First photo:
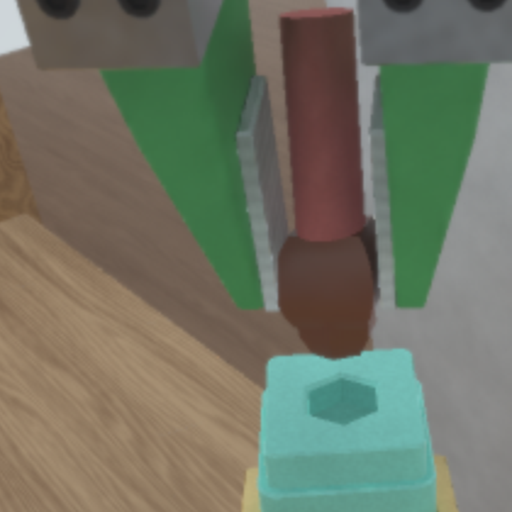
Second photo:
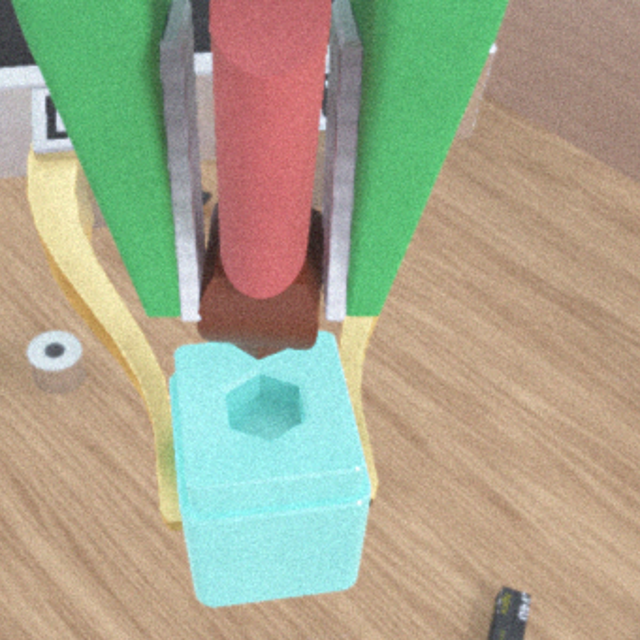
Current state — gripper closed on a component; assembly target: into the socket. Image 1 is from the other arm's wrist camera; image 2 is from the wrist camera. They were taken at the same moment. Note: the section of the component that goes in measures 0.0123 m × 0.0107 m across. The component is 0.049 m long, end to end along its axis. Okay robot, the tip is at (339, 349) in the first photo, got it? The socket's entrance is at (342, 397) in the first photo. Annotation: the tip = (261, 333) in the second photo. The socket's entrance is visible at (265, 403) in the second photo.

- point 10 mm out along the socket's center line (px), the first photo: (339, 345)
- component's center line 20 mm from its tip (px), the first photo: (330, 221)
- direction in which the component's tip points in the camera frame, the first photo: [0.04, 0.94, 0.34]
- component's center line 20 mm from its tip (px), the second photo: (264, 238)
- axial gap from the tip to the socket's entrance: 11 mm
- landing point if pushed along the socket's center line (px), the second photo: (262, 387)
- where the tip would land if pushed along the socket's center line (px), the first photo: (342, 409)

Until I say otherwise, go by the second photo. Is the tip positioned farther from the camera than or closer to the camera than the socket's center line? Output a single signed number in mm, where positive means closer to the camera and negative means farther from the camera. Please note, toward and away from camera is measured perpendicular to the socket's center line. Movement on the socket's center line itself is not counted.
-3

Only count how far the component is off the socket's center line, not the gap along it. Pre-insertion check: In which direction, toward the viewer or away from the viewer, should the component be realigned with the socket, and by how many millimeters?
Toward the viewer, 3 mm

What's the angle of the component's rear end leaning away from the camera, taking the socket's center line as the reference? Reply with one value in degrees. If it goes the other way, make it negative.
-11

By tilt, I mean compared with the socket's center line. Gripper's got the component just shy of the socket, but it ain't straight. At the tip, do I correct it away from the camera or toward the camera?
Toward

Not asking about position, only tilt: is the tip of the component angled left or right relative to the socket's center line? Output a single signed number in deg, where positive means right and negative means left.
-2

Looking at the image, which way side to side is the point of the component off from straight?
Left

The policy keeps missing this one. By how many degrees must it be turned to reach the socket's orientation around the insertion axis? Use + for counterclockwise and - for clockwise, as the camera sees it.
12°

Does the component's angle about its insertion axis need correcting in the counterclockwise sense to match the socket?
Yes.

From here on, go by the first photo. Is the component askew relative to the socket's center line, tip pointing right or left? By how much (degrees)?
0°

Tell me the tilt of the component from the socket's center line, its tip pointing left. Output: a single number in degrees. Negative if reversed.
0
